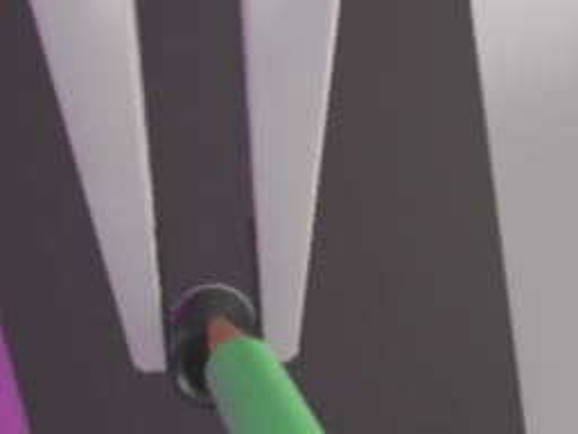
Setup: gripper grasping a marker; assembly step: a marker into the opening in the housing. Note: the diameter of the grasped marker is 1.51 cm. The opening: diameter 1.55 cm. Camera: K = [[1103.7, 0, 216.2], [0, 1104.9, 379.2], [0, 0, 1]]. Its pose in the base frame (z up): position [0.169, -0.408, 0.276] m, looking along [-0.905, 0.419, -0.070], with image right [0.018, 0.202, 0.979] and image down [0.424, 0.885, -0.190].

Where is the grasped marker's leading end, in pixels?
[211, 314]
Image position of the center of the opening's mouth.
[214, 370]
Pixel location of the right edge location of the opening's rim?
[246, 369]
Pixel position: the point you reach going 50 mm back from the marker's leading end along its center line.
[258, 404]
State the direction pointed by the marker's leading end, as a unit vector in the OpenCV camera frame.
[-0.19, -0.40, 0.90]
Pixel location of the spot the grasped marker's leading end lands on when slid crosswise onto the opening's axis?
[214, 372]
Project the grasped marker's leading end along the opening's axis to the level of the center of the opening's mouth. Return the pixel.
[211, 312]
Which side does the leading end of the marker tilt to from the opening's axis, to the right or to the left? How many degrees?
Left, 10°
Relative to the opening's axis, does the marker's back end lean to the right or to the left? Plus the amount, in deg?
Right, 10°
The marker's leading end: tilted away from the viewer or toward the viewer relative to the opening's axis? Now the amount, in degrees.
Away, 1°
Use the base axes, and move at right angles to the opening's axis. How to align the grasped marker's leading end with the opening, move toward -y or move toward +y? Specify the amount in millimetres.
+y, 14.6 mm
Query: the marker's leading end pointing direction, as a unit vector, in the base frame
[-0.99, -0.01, -0.17]
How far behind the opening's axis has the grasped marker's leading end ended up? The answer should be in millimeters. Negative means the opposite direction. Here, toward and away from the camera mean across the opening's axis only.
-14.8
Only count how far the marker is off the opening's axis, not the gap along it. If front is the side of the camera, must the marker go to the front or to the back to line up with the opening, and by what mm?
To the back, 14.8 mm.
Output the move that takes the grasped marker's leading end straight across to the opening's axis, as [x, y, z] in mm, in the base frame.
[0.0, 14.6, -2.3]
